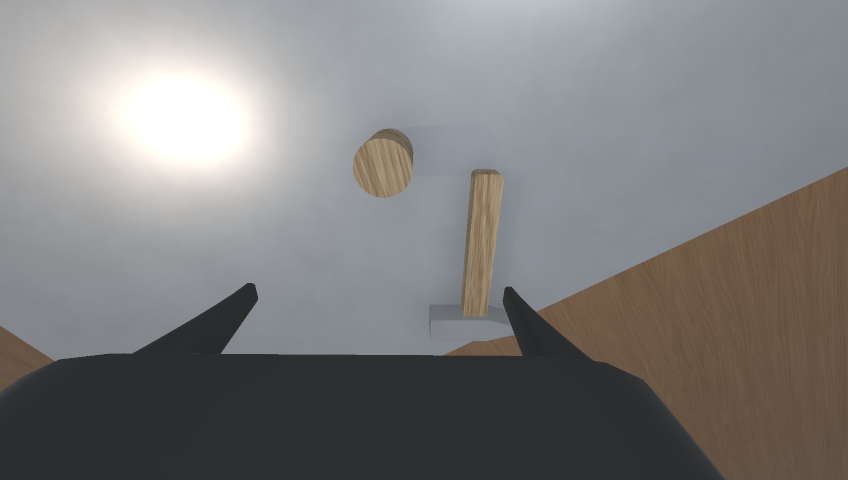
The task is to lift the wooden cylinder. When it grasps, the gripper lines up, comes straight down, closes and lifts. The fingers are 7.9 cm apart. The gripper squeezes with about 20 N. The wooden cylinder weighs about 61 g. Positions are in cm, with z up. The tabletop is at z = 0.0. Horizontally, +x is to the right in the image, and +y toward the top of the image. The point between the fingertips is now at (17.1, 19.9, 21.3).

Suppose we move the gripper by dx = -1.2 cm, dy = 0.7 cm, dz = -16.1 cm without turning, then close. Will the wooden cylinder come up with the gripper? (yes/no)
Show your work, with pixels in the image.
Open fingertips: (335, 165) and (436, 168)
Their height above the table: 5.2 cm
Way in: clear.
The fingers overlap it by 1.8 cm from their tips.
Width at the pads: 4.2 cm
Once gripped, the pads press on it head-on.
Weight: about 61 g
Center of mass: (386, 160), 0.2 cm horizontally from the middle of where it's gripped
The pads can hold that.
Answer: yes

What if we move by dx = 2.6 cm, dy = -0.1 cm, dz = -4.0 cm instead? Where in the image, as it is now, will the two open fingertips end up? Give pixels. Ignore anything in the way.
(359, 240) and (538, 243)

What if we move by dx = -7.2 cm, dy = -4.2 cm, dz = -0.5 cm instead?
(100, 376) and (307, 377)

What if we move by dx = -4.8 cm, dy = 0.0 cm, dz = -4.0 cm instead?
(187, 239) and (372, 243)

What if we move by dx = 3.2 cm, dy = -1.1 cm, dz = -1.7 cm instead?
(368, 289) and (570, 291)
